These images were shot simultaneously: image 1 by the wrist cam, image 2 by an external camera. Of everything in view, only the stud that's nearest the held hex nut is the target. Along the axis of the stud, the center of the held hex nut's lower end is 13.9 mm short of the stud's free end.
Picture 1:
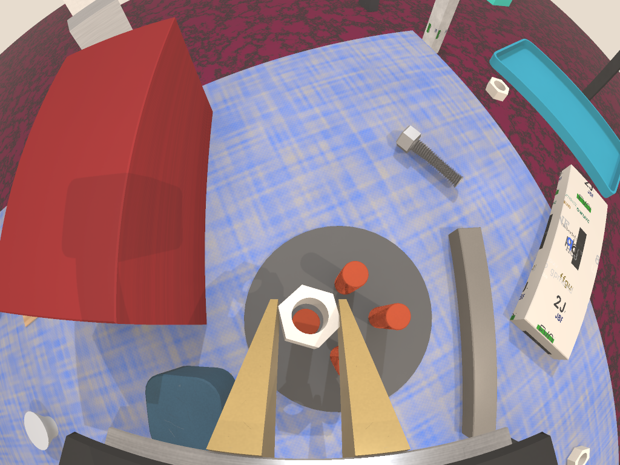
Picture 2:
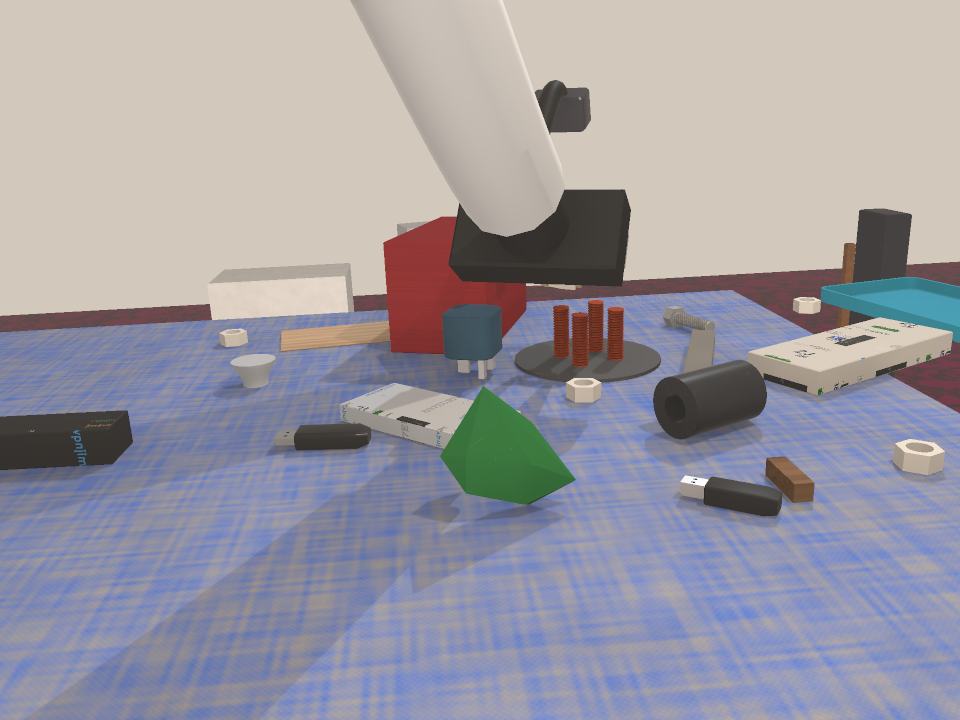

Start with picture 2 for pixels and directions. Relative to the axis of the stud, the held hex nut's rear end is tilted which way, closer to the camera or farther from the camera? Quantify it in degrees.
6.9° farther
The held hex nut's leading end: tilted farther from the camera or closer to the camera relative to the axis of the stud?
Closer
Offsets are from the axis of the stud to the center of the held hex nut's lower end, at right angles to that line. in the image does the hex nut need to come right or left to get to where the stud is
left
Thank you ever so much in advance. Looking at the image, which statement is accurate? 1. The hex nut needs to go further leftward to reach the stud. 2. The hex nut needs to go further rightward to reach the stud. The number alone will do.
1
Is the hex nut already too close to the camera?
No
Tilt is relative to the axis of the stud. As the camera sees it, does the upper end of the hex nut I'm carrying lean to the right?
Yes
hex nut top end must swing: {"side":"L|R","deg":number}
{"side":"L","deg":9.1}
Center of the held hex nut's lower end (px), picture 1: (306, 320)
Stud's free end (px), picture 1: (305, 322)
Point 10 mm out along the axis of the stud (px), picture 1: (305, 323)
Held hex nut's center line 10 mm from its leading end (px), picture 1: (310, 315)
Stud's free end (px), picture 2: (561, 306)
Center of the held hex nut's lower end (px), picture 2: (561, 287)
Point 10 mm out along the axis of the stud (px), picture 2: (560, 293)
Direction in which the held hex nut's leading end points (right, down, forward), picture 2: [-0.13, 0.97, 0.19]
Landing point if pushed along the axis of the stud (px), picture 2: (562, 306)
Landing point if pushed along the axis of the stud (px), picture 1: (306, 320)
